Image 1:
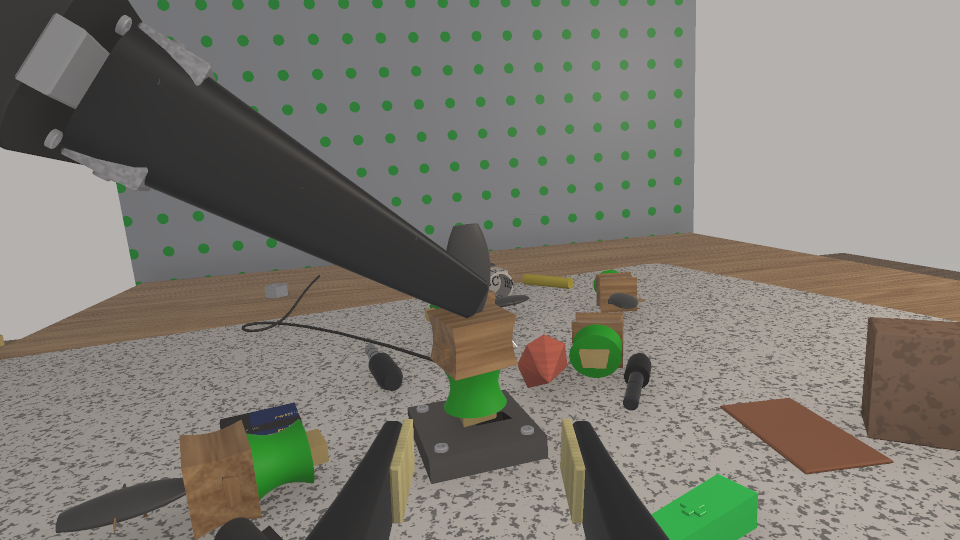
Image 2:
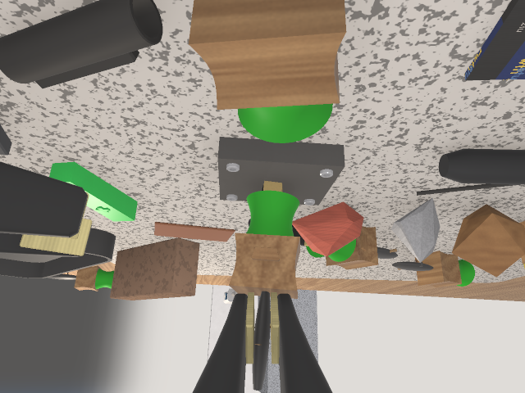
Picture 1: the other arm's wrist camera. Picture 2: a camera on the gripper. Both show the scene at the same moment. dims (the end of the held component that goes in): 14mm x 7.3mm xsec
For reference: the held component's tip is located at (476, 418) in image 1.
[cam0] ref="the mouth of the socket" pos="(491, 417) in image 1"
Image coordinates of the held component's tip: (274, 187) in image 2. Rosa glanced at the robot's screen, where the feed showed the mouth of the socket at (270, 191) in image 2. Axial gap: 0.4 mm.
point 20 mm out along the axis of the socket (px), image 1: (488, 369)
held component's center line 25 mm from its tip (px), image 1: (473, 358)
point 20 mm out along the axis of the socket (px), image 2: (269, 236)
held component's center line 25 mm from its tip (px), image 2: (269, 245)
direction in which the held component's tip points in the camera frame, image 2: [0.09, -0.93, 0.36]
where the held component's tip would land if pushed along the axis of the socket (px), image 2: (274, 186)
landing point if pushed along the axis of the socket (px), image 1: (476, 419)
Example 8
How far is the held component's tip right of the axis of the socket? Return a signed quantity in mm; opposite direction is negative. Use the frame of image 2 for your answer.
1.6
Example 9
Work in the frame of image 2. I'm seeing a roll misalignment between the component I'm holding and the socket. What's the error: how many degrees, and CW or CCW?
10° CCW
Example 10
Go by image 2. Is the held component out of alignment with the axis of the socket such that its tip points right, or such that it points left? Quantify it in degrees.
right, 3°
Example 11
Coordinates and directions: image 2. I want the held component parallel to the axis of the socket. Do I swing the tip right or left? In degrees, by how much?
left, 3°
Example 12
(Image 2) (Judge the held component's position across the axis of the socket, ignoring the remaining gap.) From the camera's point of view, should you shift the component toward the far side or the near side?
The far side
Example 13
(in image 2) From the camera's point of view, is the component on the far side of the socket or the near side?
The near side
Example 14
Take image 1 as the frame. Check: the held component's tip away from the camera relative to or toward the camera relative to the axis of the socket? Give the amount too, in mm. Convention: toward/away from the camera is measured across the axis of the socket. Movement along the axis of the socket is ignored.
toward, 0.6 mm
